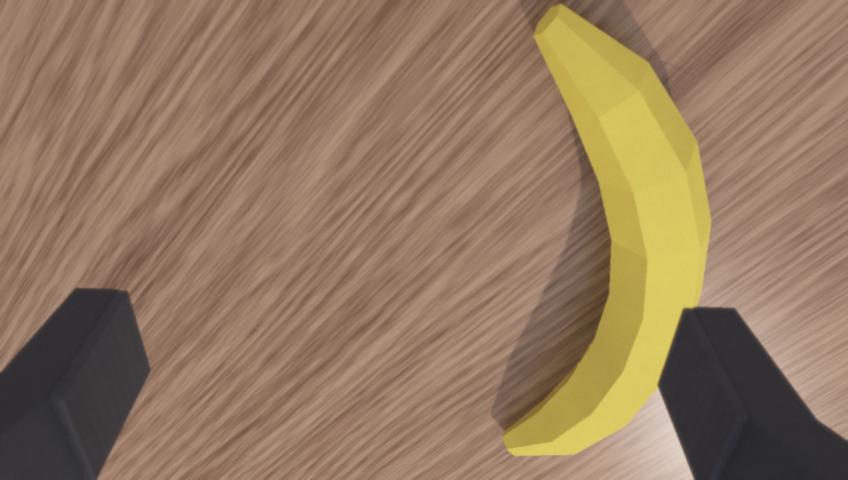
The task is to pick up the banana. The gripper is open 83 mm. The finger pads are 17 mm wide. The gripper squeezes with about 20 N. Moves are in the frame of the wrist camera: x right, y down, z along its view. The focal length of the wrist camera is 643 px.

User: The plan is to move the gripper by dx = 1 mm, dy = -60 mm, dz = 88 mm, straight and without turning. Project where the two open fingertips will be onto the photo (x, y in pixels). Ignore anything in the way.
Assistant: [276, 85] and [558, 94]

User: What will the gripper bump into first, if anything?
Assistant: The banana
